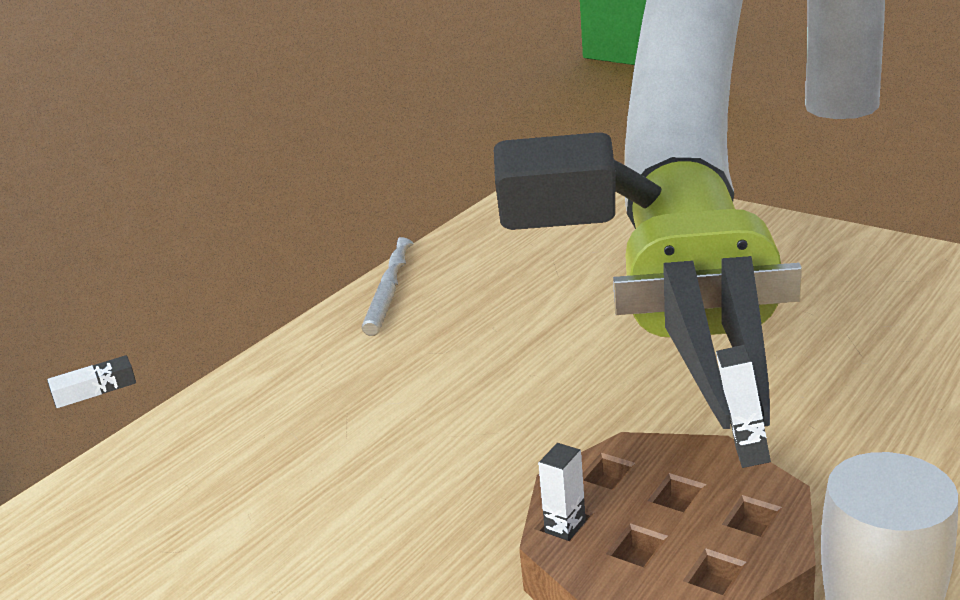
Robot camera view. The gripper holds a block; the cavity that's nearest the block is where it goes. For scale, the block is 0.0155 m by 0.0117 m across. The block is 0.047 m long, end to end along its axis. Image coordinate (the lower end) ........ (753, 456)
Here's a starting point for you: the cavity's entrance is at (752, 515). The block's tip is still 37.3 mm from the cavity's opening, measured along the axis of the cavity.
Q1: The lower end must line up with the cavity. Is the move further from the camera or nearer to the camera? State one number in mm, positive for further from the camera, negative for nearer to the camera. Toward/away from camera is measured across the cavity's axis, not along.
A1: 7.4
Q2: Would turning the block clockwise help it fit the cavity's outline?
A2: Yes.
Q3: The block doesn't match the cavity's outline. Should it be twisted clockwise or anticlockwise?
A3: clockwise
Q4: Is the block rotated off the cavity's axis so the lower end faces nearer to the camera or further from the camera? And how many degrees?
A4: 5.0° nearer
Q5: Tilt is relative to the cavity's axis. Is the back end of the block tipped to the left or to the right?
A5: left
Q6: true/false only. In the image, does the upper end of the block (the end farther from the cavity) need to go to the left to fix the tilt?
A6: false
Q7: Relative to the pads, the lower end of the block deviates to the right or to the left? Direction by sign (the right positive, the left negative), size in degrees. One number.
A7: 9.3
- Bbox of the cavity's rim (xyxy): [726, 498, 777, 534]
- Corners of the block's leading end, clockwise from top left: (737, 449), (763, 444), (769, 462), (743, 467)
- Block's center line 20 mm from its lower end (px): (744, 413)
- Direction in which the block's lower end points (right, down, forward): [0.25, 0.90, 0.36]
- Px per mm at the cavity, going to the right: 2.4
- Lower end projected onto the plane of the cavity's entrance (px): (751, 527)
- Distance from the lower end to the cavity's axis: 7.4 mm
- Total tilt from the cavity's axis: 11.6°
